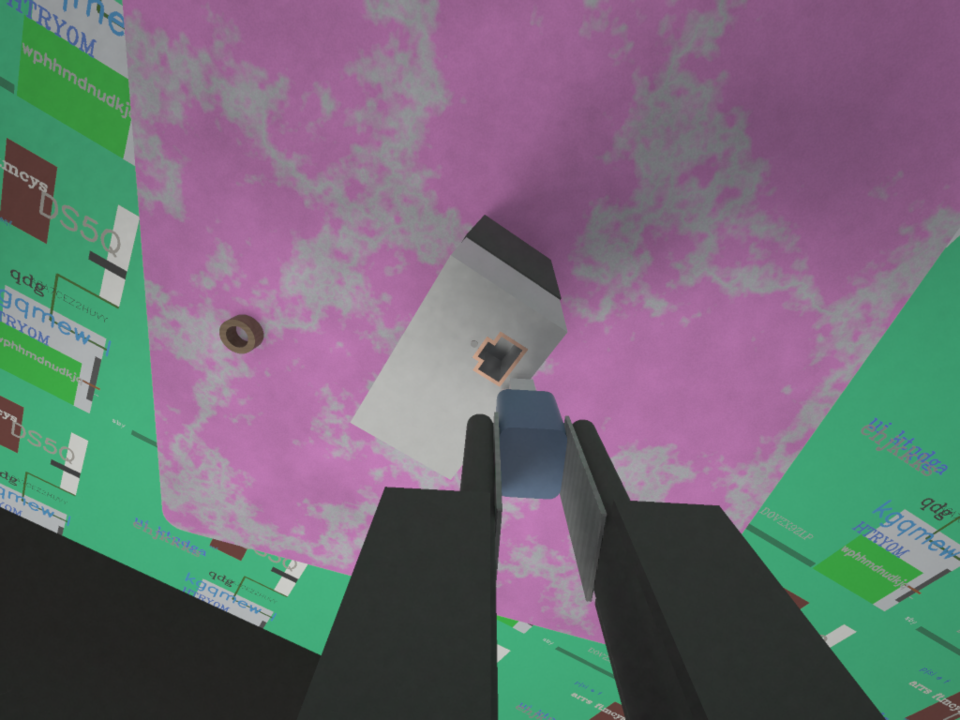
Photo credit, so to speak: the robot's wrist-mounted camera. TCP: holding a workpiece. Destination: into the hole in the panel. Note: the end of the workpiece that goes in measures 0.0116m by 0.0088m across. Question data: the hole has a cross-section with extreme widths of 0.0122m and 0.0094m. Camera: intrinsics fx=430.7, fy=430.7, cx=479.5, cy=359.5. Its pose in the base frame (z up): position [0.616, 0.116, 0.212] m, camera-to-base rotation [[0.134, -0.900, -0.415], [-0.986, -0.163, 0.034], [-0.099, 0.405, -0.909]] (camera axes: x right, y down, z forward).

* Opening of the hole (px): (500,359)
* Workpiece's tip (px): (519,397)
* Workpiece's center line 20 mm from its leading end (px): (525,430)
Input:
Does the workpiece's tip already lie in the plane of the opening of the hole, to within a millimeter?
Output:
Yes
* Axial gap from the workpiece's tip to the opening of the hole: 0.9 mm
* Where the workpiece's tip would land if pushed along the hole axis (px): (519,395)
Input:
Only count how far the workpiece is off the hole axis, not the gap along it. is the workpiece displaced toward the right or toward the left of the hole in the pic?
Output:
toward the right
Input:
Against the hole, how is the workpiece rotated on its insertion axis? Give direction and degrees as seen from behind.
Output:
Anticlockwise 30°
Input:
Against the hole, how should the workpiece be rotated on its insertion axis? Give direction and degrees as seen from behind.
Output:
Clockwise 30°
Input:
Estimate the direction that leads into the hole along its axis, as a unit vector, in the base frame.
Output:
[0.00, 0.00, -1.00]
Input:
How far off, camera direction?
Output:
10.9 mm too far from the camera.
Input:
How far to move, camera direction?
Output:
10.9 mm toward the camera.
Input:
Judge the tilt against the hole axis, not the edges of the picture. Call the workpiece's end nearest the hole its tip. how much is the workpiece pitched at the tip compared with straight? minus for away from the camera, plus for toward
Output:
-5°
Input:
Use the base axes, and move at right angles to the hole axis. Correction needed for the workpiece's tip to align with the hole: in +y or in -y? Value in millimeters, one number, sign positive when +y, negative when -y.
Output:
7.4
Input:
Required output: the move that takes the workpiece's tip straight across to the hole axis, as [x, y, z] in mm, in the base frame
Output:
[10.2, 7.4, 0.0]
